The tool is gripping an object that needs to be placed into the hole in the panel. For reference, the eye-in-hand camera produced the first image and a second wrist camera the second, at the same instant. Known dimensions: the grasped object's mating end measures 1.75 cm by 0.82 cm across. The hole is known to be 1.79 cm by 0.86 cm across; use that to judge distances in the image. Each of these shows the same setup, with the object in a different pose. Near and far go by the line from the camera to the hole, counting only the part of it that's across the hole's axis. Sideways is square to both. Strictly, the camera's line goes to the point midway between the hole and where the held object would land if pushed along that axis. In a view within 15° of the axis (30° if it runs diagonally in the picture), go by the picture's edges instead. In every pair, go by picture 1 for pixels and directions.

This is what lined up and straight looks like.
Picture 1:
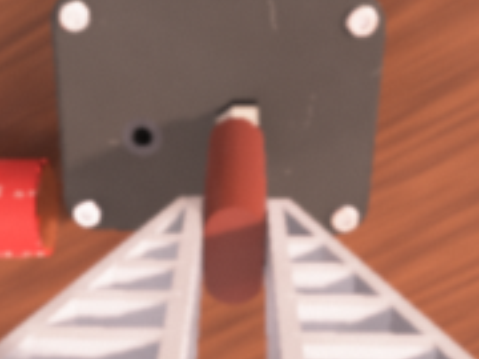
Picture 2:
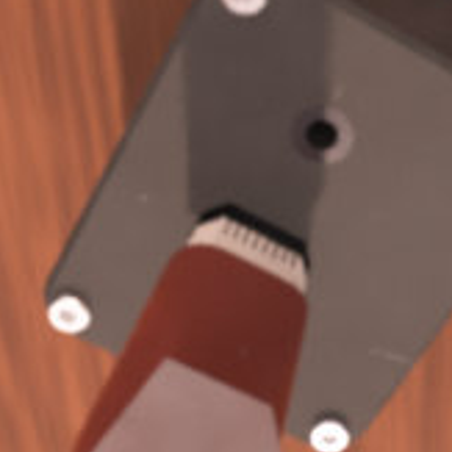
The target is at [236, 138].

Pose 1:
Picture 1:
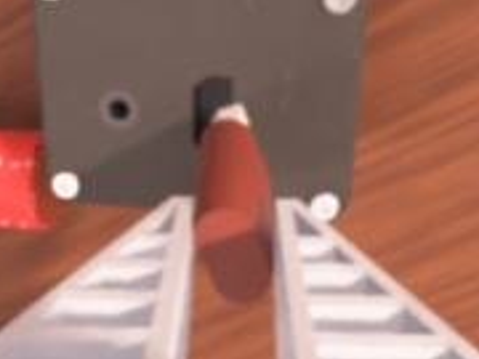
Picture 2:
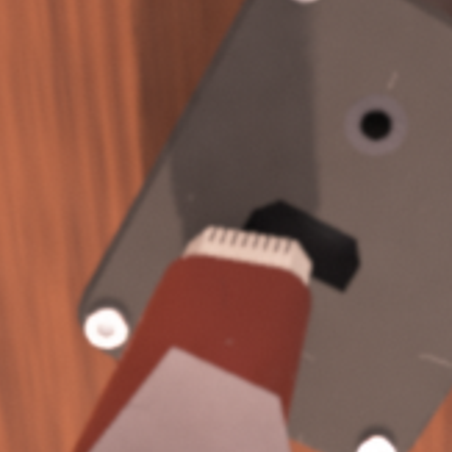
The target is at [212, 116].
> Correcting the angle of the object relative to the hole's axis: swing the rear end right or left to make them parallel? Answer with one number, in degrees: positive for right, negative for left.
-8
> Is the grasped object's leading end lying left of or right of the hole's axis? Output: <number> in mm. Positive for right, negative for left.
7.2
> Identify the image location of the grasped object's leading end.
[236, 145]
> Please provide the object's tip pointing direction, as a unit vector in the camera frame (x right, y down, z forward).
[0.02, -0.45, 0.89]
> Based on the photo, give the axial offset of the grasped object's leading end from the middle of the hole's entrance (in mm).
1.1
